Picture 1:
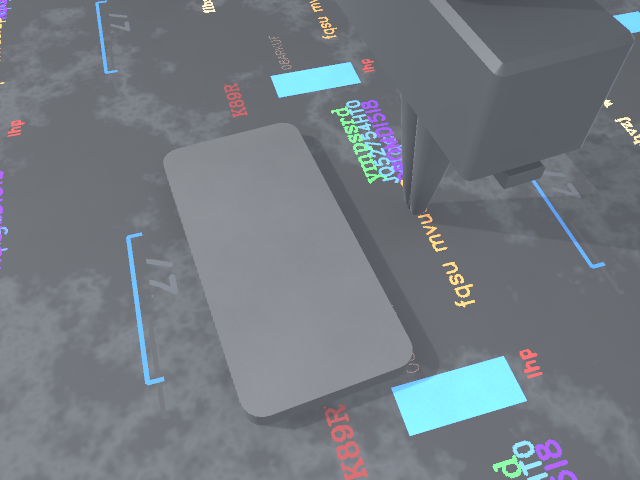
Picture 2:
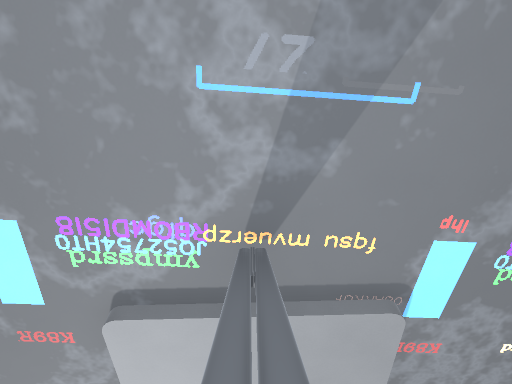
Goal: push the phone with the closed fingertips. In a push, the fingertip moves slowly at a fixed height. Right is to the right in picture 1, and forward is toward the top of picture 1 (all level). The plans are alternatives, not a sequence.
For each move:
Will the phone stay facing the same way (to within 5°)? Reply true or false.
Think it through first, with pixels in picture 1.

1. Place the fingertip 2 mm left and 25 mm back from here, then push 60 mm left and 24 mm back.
Center of mass: (274, 249)
Path: (414, 249) to (280, 292)
Looking along the push, its line passes 22 mm left of the center of mass.
Pushing on the left turns it clockwise.
Answer: false

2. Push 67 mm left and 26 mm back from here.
Center of mass: (274, 249)
Path: (414, 206) to (271, 249)
The line of the push goes through the center of mass.
That leaves almost no lever to turn it.
Answer: true
